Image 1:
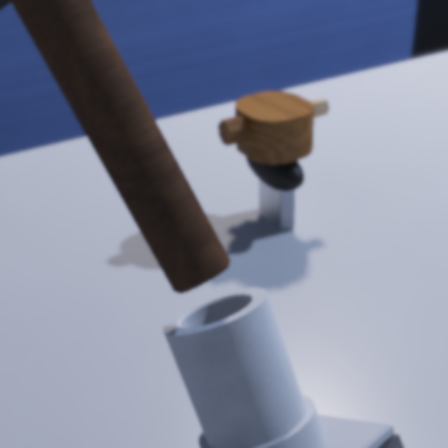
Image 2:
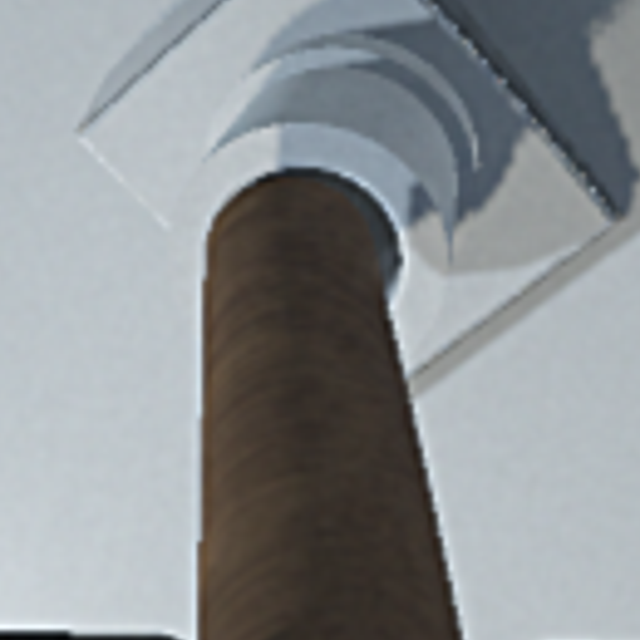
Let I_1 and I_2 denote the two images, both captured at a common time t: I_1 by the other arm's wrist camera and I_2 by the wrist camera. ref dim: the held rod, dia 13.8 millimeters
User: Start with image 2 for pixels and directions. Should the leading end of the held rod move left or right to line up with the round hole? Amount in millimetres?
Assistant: right, 1.5 mm
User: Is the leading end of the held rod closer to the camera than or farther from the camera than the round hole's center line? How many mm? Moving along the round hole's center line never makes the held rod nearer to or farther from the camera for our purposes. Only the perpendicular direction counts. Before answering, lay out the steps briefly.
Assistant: Image 2: leading end at (288, 253), round hole at (306, 260)
Image 1: leading end at (204, 279), round hole at (214, 310)
Let g be the gap along the axis, d the offset away from image 2's camera, and s the offset to the right in image 2
s ≈ -1.5 mm
In image 2 it looks 0.0 mm out along the axis: 0.31 g + 0.95 d + 0.02 s = 0.0
In image 1 it looks 6.9 mm out along the axis: 0.96 g + 0.24 d + 0.13 s = 6.9
Solving: g = 8.0 mm, d = -2.6 mm
Final answer: closer, 2.6 mm
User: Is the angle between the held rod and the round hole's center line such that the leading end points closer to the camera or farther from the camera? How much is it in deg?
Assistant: closer, 1°
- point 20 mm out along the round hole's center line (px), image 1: (183, 224)
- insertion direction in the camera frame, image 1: [0.33, 0.88, 0.34]
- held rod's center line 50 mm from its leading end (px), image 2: (323, 592)
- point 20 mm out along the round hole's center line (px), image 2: (275, 335)
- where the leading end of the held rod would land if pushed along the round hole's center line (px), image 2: (300, 227)
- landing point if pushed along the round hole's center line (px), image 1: (216, 313)
